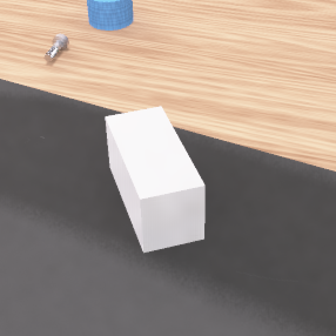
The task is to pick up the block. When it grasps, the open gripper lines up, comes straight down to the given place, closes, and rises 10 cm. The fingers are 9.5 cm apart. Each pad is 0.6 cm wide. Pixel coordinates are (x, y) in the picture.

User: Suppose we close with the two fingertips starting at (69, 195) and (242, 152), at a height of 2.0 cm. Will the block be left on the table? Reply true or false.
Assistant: false
